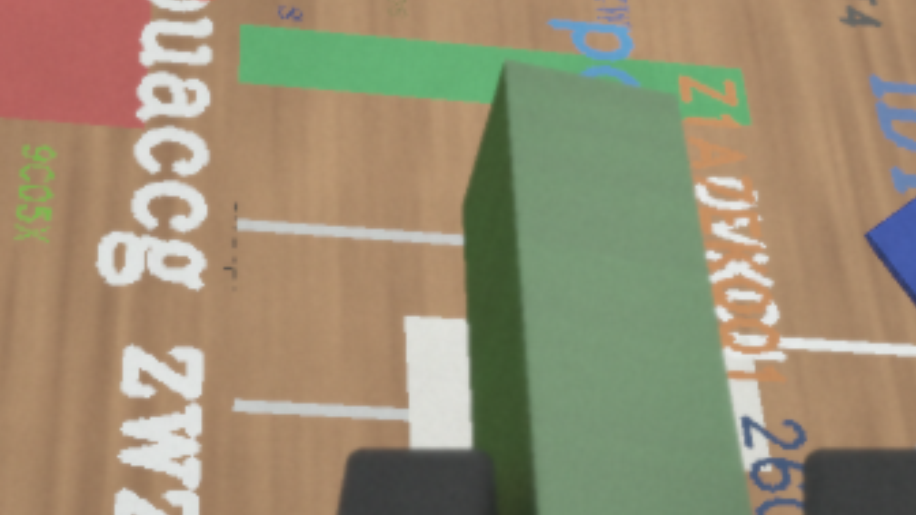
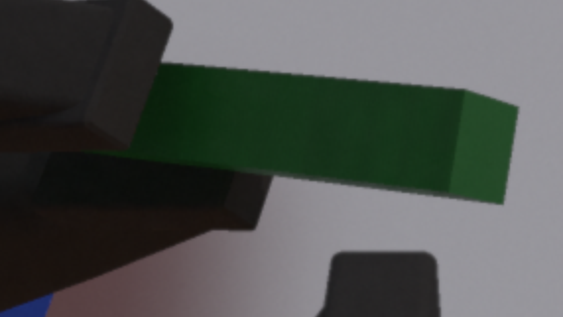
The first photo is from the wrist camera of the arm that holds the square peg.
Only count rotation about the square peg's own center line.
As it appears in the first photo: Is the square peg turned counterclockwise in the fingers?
no
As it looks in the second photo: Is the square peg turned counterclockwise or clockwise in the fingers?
counterclockwise
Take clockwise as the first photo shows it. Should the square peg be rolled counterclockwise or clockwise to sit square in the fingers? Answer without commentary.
counterclockwise
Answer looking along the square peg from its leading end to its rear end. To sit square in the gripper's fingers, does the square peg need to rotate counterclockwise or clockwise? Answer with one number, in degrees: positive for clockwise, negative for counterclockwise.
17
